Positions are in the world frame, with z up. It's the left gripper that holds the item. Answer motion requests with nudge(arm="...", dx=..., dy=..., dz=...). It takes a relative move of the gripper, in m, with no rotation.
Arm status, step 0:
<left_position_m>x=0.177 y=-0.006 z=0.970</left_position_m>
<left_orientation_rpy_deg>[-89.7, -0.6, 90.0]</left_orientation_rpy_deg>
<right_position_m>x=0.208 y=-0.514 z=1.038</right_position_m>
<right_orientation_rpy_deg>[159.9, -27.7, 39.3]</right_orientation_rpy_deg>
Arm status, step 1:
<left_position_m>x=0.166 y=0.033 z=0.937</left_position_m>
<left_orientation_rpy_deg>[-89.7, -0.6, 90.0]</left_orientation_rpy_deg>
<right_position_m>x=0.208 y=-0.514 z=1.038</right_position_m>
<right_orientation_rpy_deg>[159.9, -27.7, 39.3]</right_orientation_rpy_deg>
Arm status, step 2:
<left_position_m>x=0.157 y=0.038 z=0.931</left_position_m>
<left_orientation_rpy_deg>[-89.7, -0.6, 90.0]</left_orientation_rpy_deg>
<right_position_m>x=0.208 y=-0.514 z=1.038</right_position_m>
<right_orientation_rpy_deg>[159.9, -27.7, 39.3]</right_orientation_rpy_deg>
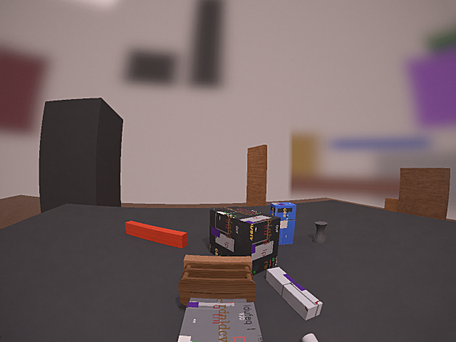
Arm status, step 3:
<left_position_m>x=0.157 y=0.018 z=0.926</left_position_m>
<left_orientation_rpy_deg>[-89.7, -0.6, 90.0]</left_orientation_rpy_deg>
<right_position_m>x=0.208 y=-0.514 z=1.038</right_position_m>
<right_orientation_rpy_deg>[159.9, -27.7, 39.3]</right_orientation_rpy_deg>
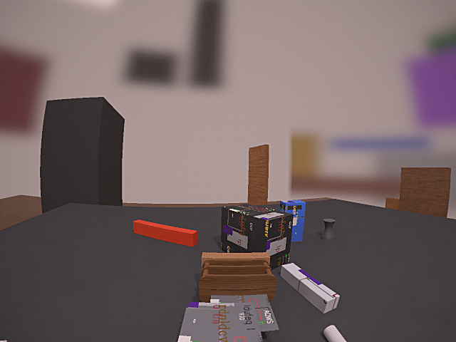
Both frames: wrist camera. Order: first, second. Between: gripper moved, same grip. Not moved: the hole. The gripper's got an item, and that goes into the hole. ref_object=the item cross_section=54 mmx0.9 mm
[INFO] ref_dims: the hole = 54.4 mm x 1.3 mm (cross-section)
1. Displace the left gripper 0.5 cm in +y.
nudge(arm="left", dx=0.000, dy=0.005, dz=0.000)
